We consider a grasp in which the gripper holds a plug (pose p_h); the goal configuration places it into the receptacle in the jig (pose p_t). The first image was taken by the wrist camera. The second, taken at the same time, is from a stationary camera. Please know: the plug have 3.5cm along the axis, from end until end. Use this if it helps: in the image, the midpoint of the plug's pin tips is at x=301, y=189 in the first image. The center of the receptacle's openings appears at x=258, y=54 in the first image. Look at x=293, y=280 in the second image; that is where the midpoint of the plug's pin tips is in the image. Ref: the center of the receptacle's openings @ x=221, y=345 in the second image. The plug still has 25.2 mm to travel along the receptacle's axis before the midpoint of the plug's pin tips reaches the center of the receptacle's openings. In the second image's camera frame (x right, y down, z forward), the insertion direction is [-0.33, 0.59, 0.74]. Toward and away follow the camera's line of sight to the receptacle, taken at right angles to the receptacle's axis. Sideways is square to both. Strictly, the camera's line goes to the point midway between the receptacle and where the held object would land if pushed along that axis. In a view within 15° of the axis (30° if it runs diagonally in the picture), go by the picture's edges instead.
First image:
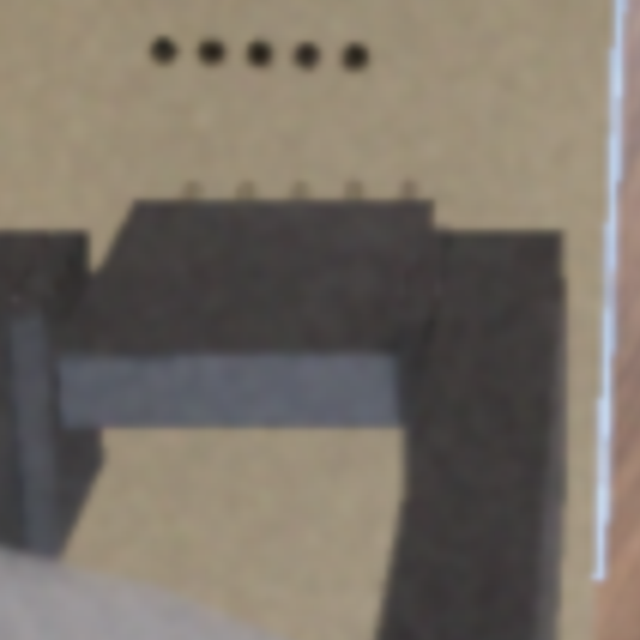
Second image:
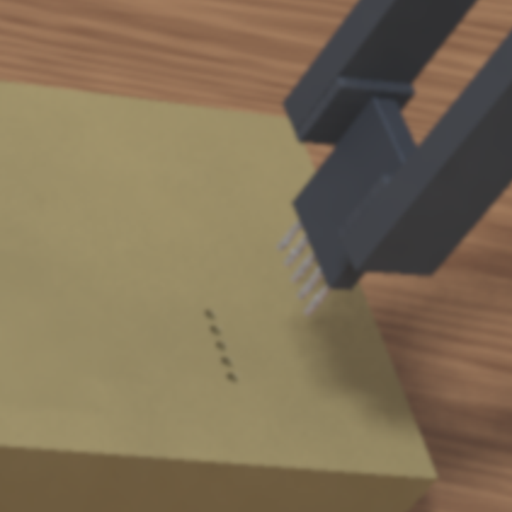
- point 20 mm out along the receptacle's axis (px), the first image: x=220, y=132
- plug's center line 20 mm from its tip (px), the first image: x=263, y=295
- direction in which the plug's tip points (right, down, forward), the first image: [-0.01, -0.32, 0.95]
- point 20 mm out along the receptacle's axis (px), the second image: x=278, y=273
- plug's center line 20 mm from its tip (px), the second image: x=356, y=202
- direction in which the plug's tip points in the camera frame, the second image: [-0.33, 0.59, 0.74]
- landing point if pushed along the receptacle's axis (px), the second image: x=220, y=371
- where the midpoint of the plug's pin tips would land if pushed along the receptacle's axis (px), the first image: x=339, y=84

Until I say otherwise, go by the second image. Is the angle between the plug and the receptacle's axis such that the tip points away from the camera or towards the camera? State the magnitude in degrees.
0°

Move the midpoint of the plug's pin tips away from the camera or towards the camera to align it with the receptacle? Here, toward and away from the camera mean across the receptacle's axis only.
away

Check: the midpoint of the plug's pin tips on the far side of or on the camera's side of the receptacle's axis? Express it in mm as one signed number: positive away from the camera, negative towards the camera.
-5.7

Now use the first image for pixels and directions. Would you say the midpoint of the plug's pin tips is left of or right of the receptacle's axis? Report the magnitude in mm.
6.3 mm right

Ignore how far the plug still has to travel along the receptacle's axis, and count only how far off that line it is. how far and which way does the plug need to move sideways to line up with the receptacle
6.3 mm left
